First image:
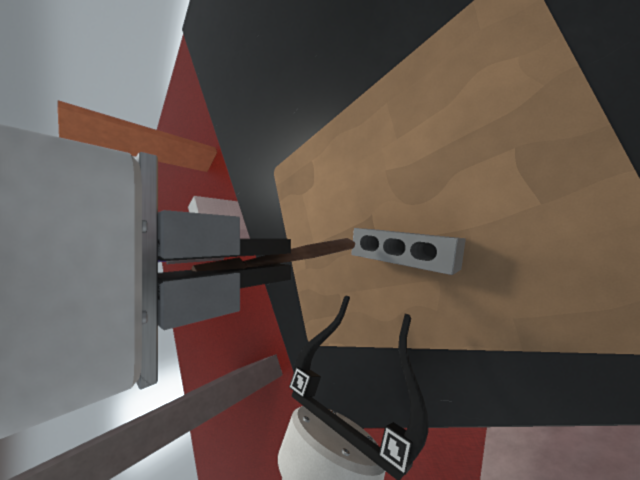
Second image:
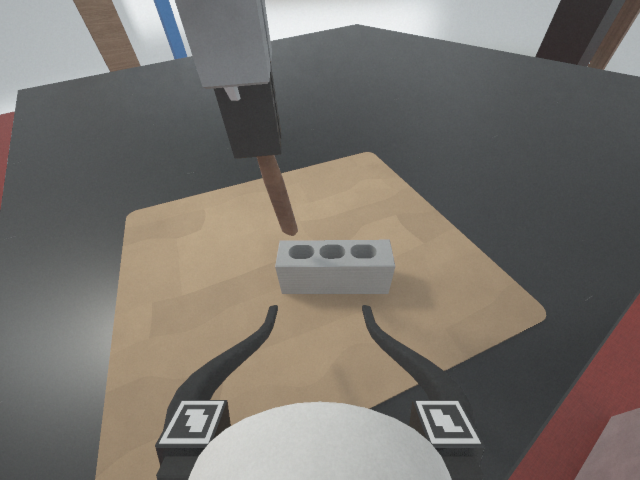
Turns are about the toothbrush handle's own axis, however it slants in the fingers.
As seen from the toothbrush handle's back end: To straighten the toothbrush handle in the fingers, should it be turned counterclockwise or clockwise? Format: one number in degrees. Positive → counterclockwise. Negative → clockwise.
28

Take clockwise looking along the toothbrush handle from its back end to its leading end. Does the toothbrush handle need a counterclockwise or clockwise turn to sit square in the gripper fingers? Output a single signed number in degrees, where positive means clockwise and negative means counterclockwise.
-28

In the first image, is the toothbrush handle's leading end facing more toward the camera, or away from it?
Away

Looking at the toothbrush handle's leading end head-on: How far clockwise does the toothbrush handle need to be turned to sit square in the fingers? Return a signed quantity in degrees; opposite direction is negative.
28
